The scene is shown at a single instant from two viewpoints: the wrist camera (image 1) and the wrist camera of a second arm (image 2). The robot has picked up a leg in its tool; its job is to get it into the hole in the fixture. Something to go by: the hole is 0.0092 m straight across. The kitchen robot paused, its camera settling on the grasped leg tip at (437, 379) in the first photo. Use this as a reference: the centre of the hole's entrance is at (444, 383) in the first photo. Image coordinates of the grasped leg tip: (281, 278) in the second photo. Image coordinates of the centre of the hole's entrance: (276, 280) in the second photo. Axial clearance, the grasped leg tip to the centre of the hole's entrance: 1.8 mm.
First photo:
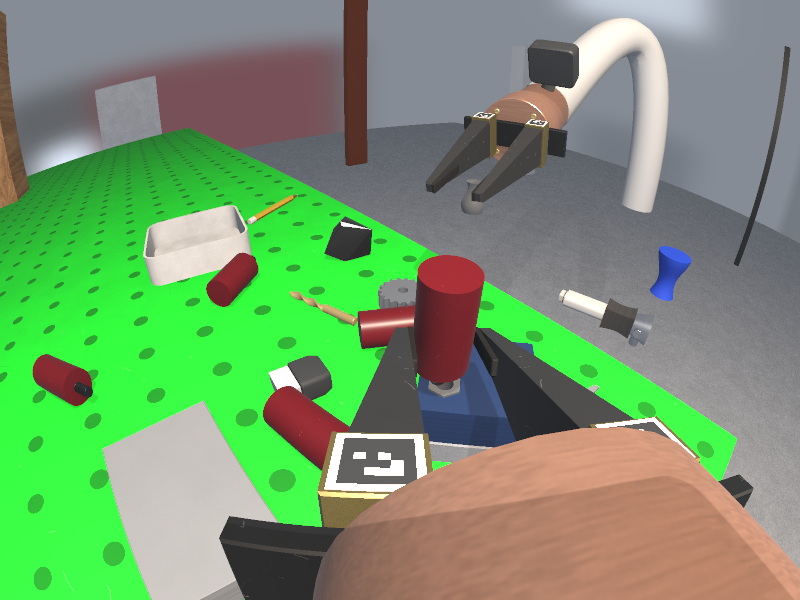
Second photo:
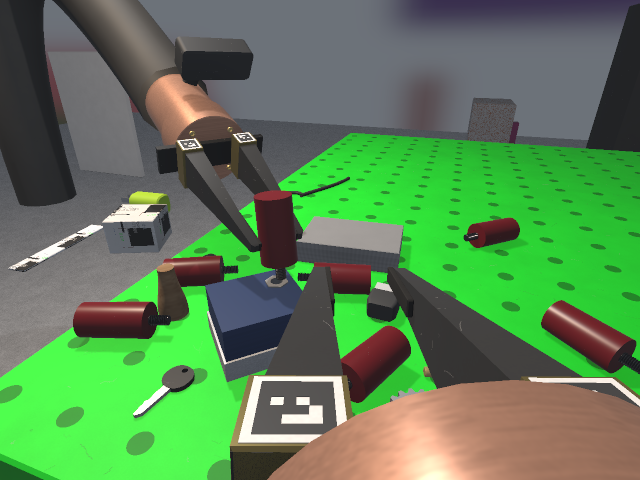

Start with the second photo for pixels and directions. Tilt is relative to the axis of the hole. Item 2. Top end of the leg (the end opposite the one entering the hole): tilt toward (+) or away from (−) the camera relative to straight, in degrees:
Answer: -4.9°
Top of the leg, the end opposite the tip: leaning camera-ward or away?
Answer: Away
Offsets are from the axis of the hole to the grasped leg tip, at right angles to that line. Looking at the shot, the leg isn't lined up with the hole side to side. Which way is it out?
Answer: Right
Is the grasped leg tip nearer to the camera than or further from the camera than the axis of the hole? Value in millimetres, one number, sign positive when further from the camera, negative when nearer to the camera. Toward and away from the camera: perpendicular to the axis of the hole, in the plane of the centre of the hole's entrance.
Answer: 0.8
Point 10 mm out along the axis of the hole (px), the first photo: (446, 368)
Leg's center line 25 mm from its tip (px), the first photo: (442, 344)
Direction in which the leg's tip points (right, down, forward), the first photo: [-0.03, 0.78, 0.63]
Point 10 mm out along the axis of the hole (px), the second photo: (275, 269)
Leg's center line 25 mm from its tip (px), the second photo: (278, 247)
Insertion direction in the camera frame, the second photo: [0.00, 0.90, 0.44]
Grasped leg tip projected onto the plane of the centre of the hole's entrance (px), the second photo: (281, 280)
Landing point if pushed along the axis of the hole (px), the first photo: (437, 382)
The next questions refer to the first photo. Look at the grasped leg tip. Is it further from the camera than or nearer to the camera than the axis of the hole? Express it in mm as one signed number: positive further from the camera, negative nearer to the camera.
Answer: 0.3
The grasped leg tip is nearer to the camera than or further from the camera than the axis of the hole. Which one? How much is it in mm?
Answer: Further, 0.3 mm
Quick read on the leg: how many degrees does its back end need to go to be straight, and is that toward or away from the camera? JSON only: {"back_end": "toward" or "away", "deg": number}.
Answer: {"back_end": "away", "deg": 5.5}
